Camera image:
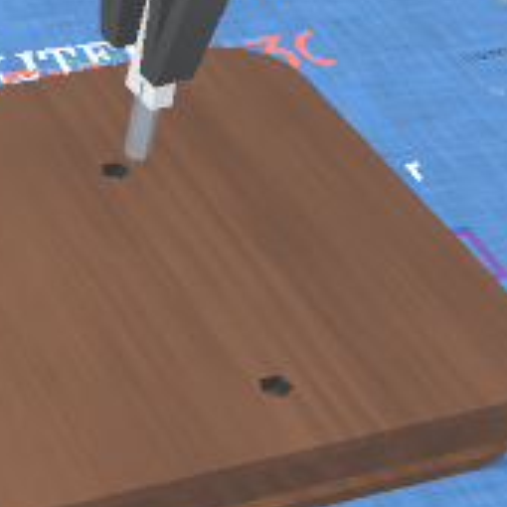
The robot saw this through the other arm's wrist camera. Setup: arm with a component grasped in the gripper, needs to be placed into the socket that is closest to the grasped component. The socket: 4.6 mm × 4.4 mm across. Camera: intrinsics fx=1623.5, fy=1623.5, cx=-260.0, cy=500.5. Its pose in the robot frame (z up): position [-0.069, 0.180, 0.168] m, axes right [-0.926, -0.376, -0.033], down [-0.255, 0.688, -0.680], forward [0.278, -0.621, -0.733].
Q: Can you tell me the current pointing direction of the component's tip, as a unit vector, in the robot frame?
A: [0.02, 0.02, -1.00]
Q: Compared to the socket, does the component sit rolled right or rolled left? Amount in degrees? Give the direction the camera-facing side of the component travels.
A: Can't tell exactly from this view: probably between 16° left and 31° right. I'd look again from closer, or from another side.
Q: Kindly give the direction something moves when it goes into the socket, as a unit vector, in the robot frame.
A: [0.00, 0.00, -1.00]
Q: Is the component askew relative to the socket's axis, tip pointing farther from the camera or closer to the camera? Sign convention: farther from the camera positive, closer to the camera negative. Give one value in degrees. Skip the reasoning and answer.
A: -1
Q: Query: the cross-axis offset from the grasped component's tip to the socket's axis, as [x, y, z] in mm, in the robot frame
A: [2.6, 1.9, 0.0]
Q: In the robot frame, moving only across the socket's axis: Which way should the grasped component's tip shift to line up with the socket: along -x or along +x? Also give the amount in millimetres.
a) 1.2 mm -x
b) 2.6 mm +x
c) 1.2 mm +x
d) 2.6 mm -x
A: b
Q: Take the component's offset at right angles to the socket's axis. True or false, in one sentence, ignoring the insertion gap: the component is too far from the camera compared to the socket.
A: True, it is too far from the camera.
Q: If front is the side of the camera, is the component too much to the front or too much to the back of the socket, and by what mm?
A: Too much to the back, 1.6 mm.
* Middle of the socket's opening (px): (114, 170)
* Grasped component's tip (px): (136, 153)
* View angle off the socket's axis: 55°
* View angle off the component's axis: 56°
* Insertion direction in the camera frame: [0.03, 0.68, 0.73]
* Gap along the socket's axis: 2.5 mm
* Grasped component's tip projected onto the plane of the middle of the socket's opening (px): (134, 166)
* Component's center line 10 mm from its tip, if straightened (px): (145, 99)
